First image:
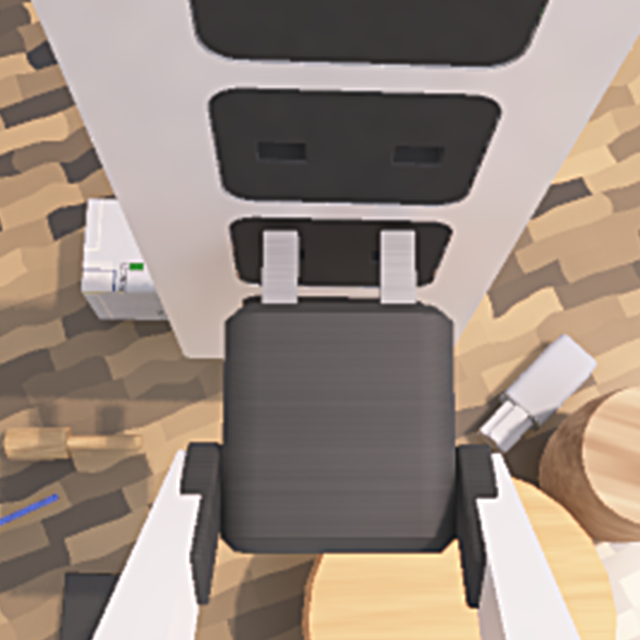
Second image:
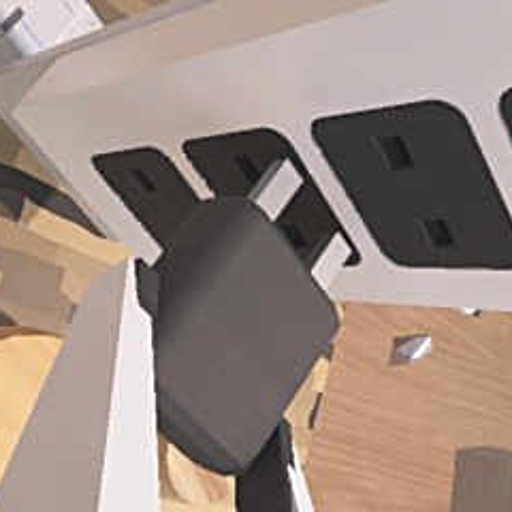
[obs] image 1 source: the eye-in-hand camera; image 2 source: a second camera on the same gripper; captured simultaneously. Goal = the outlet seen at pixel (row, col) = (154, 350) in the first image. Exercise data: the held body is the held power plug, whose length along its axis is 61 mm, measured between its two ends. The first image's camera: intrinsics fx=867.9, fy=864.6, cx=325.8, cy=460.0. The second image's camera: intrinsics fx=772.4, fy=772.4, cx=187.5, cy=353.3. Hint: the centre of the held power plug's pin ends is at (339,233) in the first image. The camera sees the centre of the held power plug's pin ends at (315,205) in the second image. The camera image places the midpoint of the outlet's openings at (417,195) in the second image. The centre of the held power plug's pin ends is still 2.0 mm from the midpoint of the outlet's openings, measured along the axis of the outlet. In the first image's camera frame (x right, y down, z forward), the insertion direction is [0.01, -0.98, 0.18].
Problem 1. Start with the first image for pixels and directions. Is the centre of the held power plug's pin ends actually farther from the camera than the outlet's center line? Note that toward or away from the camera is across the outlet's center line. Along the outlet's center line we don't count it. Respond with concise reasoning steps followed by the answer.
The first image: leading end at (339,233), outlet at (350,154)
The second image: leading end at (315,205), outlet at (417,195)
Let g be the gap along the axis, d the offset away from the first image's camera, and s the offset to the right in the first image
s ≈ -1.8 mm
In the first image it looks 14.0 mm out along the axis: 0.87 g + 0.49 d = 14.0
In the second image it looks -18.1 mm across the axis (right is positive): -0.67 d + 0.74 s = -18.1
Solving: g = 2.0 mm, d = 25.0 mm
Answer: yes

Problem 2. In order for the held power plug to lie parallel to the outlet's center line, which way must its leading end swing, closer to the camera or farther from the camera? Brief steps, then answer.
If it were straight, the held power plug would be seen about 65° from end-on
It's seen about 68° from end-on
Its tail end leans 68 - 65 = 3° farther from the camera, so its leading end points closer to the camera
Answer: farther

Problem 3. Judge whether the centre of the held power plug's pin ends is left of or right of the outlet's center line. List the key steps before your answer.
Leading end at (339,233), outlet at (350,154)
Gap along the axis ≈ 2.0 mm
Pushed straight in, it lands at (339,223)
Its miss has a component of 10.4 px left
Scale that way ≈ 5.7 px/mm
Offset = 10.4 / 5.7 = 1.8 mm
Answer: left
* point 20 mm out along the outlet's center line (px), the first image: (349,271)
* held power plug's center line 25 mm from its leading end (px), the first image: (338,361)
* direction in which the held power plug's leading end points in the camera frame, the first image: [0.00, -0.99, 0.12]
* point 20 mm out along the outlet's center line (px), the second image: (372,269)
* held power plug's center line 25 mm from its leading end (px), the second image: (255,290)
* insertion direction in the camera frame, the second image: [0.53, -0.78, 0.34]
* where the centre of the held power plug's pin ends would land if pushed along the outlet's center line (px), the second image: (319,199)

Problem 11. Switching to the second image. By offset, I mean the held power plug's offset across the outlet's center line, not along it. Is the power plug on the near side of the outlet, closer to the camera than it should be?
No

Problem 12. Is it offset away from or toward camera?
Away
